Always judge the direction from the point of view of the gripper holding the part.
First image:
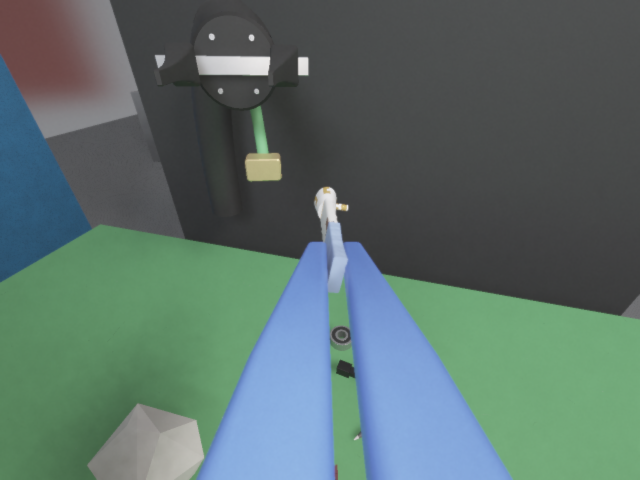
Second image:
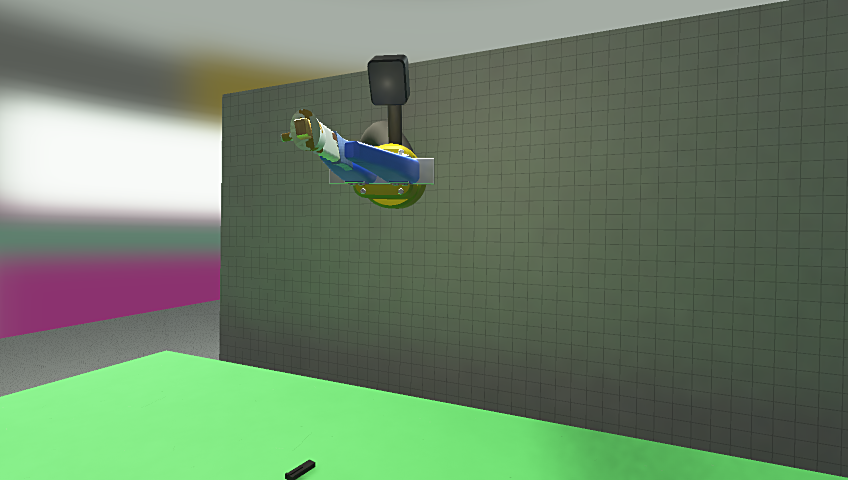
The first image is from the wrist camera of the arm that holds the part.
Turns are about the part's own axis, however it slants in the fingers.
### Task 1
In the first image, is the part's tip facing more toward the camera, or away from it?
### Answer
away
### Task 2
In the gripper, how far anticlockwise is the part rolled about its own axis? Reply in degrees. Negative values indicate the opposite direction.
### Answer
-10
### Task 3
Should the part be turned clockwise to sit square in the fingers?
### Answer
no
